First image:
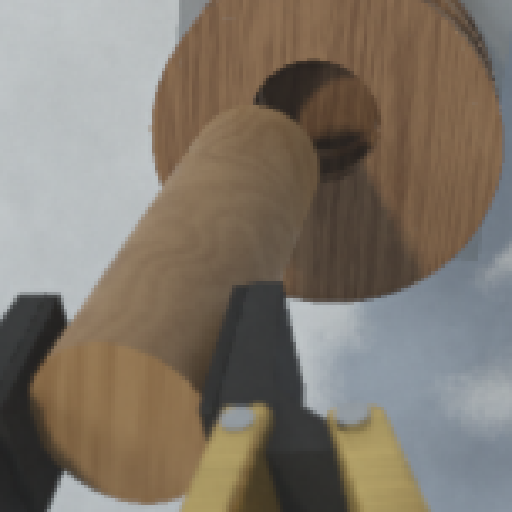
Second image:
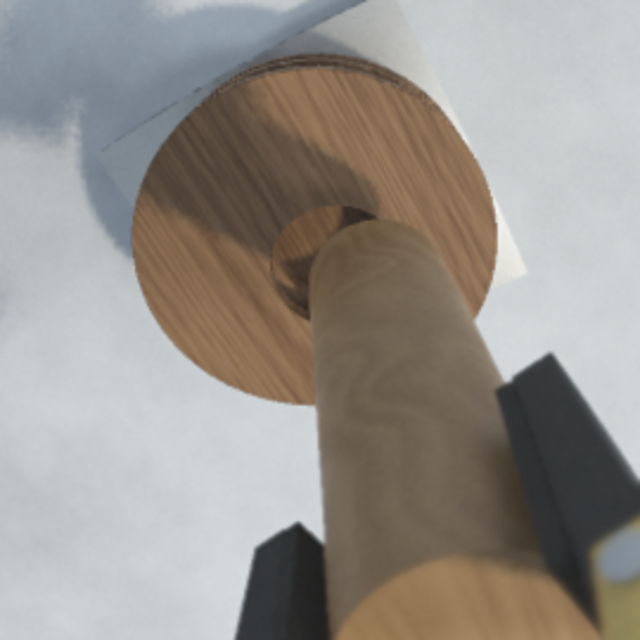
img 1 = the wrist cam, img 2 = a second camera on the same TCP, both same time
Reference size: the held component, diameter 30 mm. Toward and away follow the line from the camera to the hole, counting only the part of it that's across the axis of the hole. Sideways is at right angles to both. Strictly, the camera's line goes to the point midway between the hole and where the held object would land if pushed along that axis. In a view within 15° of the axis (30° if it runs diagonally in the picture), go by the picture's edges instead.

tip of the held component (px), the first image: [255, 166]
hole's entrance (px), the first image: [314, 122]
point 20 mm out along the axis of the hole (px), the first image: [306, 153]
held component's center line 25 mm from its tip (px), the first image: [231, 212]
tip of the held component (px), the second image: [378, 285]
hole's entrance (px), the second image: [337, 268]
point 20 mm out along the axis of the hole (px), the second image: [336, 301]
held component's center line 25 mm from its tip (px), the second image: [392, 335]
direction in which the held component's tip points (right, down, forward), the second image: [-0.08, -0.62, 0.78]
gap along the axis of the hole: 26.5 mm
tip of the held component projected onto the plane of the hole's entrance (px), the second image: [373, 242]
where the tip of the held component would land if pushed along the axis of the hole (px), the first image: [270, 125]
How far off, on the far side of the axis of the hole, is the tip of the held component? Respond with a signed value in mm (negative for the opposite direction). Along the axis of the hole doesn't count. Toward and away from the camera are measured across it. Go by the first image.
4.3
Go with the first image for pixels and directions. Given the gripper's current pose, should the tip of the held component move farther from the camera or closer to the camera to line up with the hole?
closer
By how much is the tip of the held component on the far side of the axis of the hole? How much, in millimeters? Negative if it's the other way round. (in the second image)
-6.5
